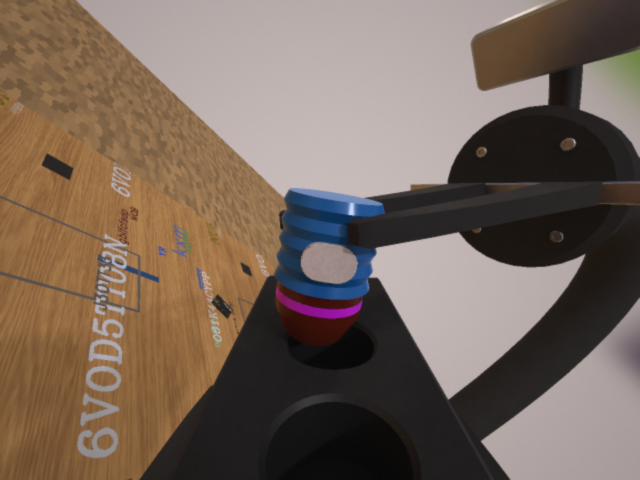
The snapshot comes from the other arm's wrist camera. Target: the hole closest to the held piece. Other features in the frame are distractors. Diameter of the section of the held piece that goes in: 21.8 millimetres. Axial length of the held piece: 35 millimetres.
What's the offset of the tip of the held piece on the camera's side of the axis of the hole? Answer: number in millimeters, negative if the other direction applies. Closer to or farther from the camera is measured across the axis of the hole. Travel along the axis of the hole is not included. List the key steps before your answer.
Tip at [313, 328], hole at [330, 339]
Gap along the axis ≈ 1.7 mm
Pushed straight in, it lands at [313, 334]
Its miss has a component of 4.1 px farther from the camera
Scale that way ≈ 2.07 px/mm
Offset = 4.1 / 2.07 = 2.0 mm
So: -2.0

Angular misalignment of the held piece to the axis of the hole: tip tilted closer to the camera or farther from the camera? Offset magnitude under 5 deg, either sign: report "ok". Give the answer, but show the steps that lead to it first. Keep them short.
Tip at [313, 328]
30 mm back along its center line: [332, 217]
If it were straight, that would be at [315, 216]
The difference has a component of 0.2 px closer to the camera
At about 0.59 px/mm, that's 0.2 / 0.59 = 0.3 mm
Its back end leans asin(0.3 / 30) = 1° that way, so its tip points farther from the camera
So: ok

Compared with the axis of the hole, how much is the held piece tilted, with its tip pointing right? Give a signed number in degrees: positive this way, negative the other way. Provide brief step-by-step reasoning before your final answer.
Tip at [313, 328]
30 mm back along its center line: [332, 217]
If it were straight, that would be at [315, 216]
The difference has a component of 16.7 px right
At about 4.15 px/mm, that's 16.7 / 4.15 = 4.0 mm
Its back end leans asin(4.0 / 30) = 8° that way, so its tip points left
So: -8
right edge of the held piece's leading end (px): [340, 333]
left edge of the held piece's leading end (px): [285, 324]
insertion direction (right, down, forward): [-0.02, 0.98, 0.22]
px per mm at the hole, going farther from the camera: 2.1
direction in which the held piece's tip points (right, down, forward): [-0.16, 0.96, 0.23]
